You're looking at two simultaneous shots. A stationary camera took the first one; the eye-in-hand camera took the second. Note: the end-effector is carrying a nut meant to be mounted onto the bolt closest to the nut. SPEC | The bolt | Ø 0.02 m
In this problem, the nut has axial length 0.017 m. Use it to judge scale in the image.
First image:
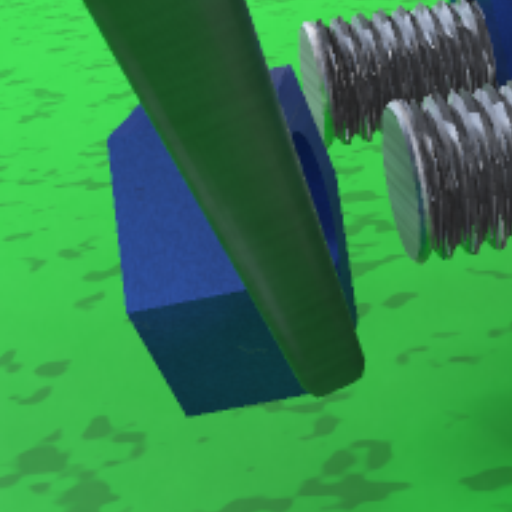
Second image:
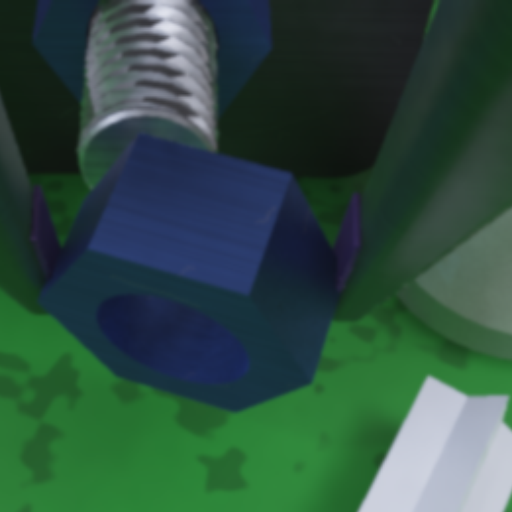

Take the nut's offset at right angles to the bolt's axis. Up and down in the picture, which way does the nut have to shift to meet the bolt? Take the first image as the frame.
Up

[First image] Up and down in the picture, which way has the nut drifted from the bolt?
Down

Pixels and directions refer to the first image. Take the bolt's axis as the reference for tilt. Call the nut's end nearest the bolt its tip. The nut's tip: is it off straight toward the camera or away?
Toward, by 20°.

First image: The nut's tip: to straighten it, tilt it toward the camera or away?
Away, by 20°.

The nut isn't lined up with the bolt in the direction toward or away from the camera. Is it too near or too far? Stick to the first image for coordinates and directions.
Too near

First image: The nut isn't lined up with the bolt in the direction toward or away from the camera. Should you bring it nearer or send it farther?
Farther
